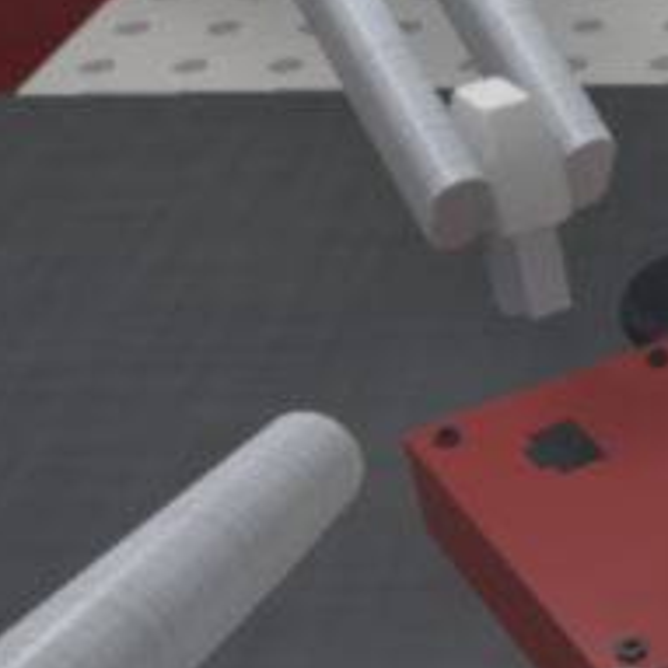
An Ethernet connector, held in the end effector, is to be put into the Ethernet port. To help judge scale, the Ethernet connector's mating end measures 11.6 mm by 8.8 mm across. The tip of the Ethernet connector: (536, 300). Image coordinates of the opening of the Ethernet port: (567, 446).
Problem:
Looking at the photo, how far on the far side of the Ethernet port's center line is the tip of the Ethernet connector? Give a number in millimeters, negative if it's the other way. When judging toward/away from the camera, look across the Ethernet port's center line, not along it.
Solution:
2
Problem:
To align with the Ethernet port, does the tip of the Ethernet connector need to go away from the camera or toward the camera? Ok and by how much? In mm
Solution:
2 mm toward
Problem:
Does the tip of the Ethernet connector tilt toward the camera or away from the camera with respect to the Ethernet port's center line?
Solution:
toward
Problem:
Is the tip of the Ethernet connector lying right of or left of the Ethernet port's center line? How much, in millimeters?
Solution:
1 mm left
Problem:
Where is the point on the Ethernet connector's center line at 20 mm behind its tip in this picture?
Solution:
(509, 179)
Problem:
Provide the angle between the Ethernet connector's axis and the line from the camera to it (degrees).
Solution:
64
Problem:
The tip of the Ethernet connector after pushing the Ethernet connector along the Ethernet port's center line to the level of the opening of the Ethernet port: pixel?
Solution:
(561, 439)
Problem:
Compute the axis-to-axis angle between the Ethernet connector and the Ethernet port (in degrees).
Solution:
4
